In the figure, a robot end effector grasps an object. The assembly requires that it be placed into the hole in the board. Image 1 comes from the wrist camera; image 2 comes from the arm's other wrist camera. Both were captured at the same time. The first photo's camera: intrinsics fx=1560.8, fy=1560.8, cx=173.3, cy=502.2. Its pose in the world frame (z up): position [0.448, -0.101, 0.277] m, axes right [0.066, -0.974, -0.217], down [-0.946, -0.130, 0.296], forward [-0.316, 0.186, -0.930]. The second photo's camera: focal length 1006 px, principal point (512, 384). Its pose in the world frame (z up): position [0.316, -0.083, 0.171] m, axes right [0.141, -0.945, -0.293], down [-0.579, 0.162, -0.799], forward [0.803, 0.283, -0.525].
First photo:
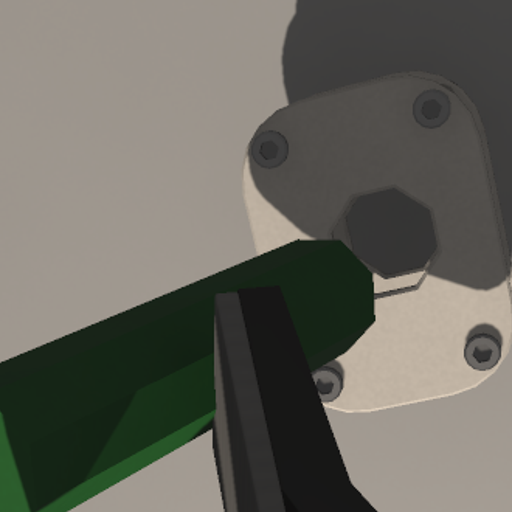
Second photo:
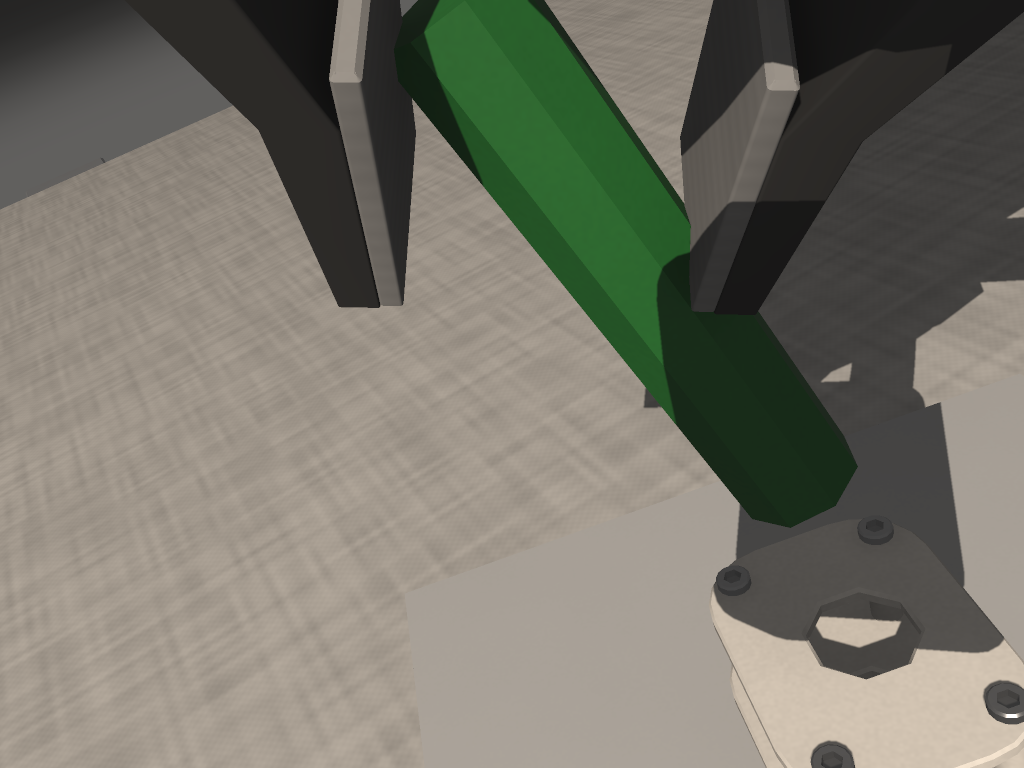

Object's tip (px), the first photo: (322, 296)
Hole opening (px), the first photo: (384, 242)
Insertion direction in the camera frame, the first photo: [0.22, -0.30, 0.93]
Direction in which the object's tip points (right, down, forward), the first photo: [0.52, -0.32, 0.79]
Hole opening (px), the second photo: (862, 631)
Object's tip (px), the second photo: (798, 477)
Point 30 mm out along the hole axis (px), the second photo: (835, 468)
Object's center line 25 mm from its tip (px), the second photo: (695, 339)
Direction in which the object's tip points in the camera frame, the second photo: [0.59, 0.65, 0.48]
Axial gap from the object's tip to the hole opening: 31.6 mm
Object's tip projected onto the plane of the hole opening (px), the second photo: (831, 648)
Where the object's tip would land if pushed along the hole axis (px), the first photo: (350, 257)

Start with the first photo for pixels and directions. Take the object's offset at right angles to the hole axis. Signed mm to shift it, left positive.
-4.6 mm

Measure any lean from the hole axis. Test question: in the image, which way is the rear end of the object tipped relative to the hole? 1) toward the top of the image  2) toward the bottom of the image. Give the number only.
2

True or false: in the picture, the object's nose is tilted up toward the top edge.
True

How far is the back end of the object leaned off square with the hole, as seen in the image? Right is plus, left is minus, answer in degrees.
-19°

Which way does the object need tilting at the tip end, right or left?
Left

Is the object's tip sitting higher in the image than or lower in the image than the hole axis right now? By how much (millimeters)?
2.3 mm lower

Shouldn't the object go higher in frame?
Yes

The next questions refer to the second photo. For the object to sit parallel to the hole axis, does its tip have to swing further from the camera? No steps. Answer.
No

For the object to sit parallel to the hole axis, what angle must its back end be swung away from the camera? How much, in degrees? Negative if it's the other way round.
5

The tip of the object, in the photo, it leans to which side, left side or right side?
right

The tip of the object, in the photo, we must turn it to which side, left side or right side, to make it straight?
left
